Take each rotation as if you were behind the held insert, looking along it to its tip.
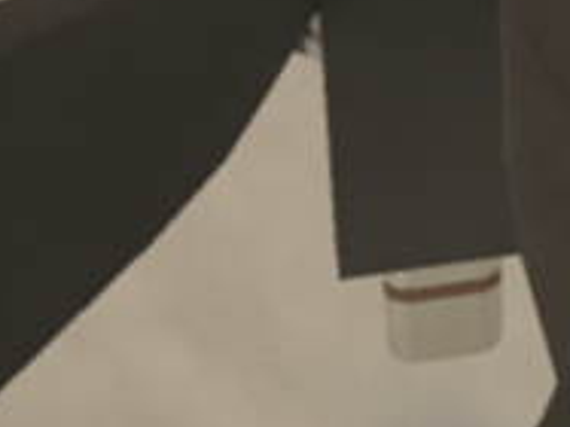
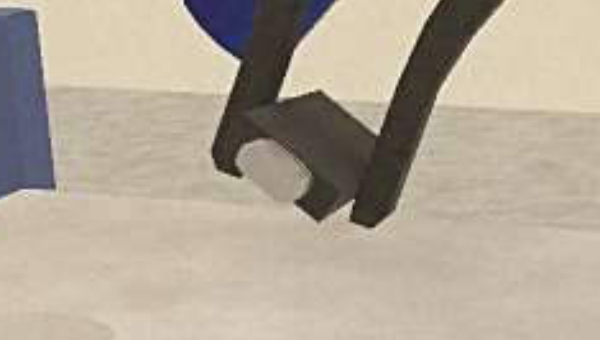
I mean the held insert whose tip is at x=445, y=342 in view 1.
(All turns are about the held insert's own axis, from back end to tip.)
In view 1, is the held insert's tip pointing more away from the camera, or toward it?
Away

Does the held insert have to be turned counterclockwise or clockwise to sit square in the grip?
Clockwise

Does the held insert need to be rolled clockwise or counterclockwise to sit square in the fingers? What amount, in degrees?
Clockwise, 18°
